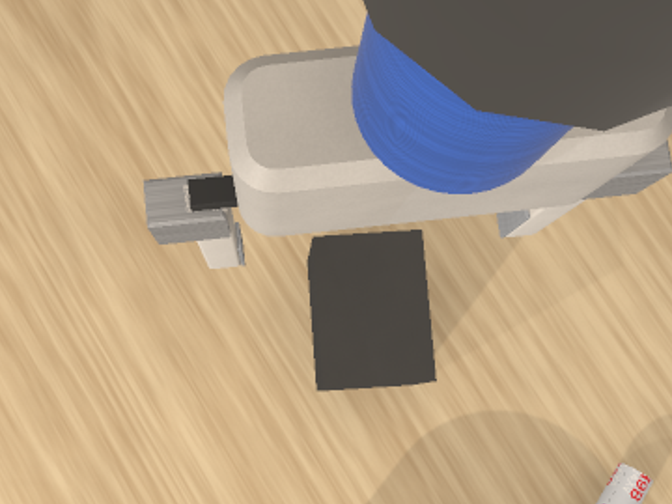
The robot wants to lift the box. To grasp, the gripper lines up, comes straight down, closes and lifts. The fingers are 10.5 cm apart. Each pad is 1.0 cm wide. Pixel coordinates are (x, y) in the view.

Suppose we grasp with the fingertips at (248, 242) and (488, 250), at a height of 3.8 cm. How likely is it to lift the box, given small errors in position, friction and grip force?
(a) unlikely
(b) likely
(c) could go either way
b
